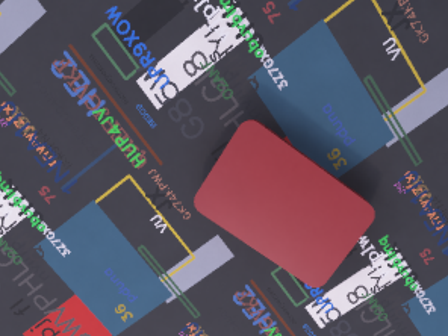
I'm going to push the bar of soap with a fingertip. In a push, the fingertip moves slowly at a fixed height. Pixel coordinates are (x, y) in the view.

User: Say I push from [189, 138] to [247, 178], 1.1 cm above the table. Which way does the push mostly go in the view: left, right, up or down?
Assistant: right

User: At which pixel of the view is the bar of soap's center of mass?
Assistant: [284, 204]

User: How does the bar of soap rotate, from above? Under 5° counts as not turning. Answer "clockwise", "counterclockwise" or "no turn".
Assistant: no turn
